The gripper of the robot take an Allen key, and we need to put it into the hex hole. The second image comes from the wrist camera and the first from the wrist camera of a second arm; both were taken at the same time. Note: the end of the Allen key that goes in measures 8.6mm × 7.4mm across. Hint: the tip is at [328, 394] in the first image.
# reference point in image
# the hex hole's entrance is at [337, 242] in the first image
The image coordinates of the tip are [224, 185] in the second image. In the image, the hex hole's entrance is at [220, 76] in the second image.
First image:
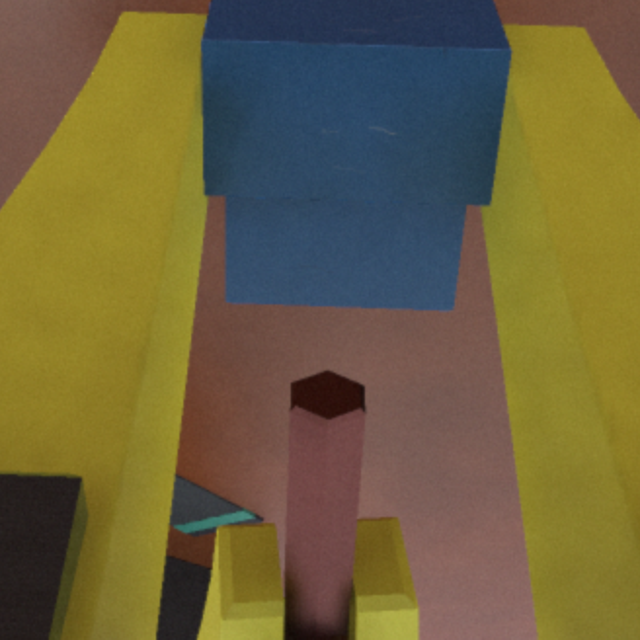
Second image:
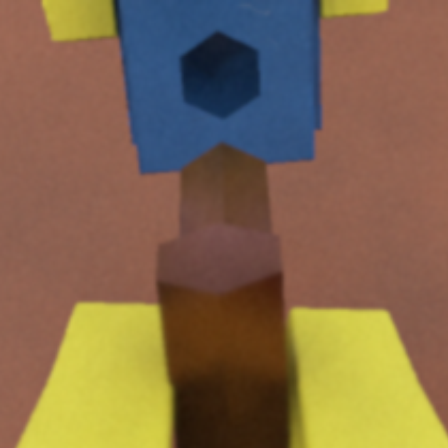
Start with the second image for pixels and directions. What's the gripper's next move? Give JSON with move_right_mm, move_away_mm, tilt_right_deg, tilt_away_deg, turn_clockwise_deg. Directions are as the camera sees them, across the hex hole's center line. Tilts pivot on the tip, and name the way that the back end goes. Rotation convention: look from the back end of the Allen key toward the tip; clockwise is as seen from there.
{"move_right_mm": -0.1, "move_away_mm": -2.2, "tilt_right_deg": 0, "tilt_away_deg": 0, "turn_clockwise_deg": 0}
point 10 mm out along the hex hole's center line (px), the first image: [332, 331]
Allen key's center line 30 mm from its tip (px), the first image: [316, 596]
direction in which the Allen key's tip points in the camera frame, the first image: [0.02, -0.86, -0.50]
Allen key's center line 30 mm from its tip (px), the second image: [230, 377]
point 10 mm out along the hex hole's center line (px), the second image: [221, 116]
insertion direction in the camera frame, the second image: [0.02, -0.65, 0.76]
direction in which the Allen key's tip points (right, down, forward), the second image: [0.02, -0.65, 0.76]
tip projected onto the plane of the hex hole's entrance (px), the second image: [222, 98]
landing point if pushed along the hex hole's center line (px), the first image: [337, 228]
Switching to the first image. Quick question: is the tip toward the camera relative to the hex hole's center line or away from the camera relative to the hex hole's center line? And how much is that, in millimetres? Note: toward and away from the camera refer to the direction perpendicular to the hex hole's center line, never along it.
away, 2.2 mm
